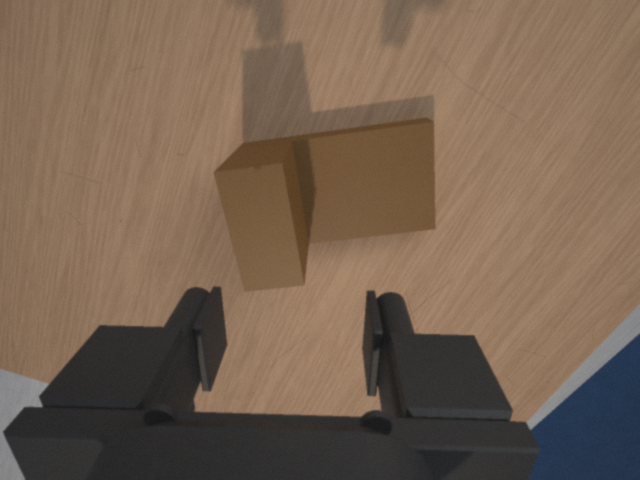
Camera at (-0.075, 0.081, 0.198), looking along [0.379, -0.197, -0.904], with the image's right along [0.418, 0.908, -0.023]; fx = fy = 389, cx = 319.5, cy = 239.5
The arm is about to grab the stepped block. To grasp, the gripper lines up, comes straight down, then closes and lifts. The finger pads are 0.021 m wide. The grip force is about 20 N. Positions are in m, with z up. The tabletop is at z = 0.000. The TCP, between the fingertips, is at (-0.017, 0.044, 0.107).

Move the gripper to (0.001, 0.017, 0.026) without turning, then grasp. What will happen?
It's held firmly, and lifts cleanly.

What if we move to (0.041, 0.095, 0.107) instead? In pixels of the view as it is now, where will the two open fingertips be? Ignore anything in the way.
(456, 401) and (583, 405)

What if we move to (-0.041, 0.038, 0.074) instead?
(197, 212) and (313, 215)

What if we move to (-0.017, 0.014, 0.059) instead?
(189, 271) and (285, 273)
